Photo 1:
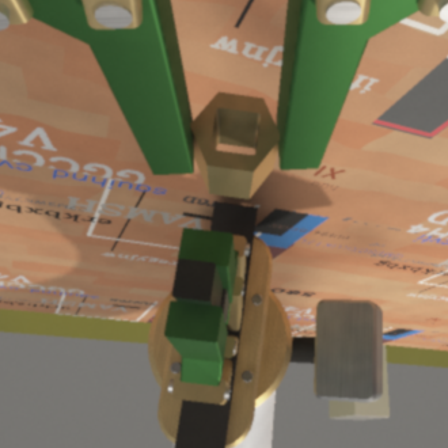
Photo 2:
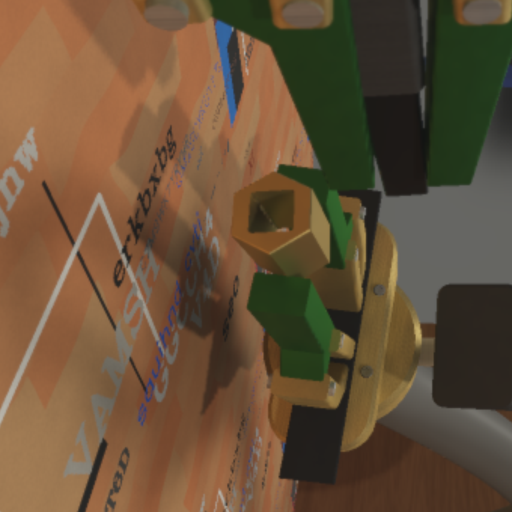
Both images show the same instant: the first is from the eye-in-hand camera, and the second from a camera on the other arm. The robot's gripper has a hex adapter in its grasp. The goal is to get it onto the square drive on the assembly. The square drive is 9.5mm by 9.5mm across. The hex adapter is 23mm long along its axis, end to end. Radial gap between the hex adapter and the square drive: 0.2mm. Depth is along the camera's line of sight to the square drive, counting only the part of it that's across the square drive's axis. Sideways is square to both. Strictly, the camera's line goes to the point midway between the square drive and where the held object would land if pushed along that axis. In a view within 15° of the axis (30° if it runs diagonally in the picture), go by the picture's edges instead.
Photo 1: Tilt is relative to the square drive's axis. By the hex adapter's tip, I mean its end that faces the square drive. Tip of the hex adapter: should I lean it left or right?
Right.

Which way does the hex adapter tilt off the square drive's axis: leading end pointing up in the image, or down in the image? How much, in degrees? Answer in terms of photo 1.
0 deg

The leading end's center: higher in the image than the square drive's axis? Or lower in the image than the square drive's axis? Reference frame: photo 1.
Higher

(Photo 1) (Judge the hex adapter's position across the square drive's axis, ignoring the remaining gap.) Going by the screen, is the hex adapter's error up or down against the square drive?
The error is up on the screen.
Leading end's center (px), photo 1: (233, 164)
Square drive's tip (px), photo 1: (193, 279)
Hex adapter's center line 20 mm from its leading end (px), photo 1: (235, 135)
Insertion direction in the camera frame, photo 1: [-0.06, 0.28, 0.96]
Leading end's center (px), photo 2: (271, 211)
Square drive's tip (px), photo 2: (406, 175)
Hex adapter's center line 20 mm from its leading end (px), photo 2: (292, 242)
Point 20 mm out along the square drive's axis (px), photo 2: (411, 207)
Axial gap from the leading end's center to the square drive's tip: 1.9 mm
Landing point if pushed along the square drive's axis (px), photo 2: (269, 208)
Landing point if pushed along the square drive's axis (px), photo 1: (234, 166)
